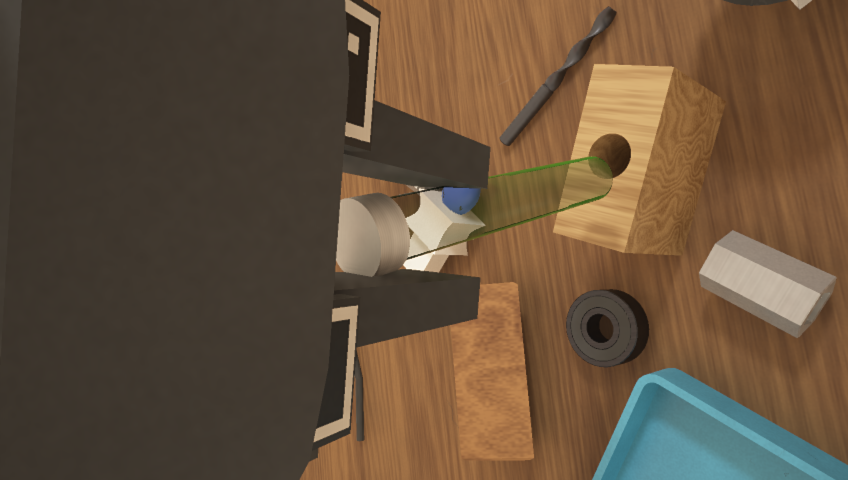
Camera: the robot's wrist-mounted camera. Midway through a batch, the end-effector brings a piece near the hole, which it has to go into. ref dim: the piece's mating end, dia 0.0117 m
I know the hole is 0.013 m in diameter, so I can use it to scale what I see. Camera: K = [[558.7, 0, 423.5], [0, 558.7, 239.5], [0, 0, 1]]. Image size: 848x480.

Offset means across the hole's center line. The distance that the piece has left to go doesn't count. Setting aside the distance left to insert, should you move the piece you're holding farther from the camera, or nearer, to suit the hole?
Farther
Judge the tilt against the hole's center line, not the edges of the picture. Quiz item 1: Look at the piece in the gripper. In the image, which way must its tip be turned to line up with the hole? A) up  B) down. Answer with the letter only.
B
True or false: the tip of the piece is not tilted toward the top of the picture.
False
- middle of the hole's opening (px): (609,156)
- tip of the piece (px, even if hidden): (593,178)
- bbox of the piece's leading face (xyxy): [575, 158, 612, 197]
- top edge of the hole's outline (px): (616,133)
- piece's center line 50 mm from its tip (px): (470,209)
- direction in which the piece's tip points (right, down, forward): [0.71, -0.20, 0.68]
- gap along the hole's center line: 13 mm
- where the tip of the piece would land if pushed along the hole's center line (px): (617,183)
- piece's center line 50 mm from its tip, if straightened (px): (471,149)
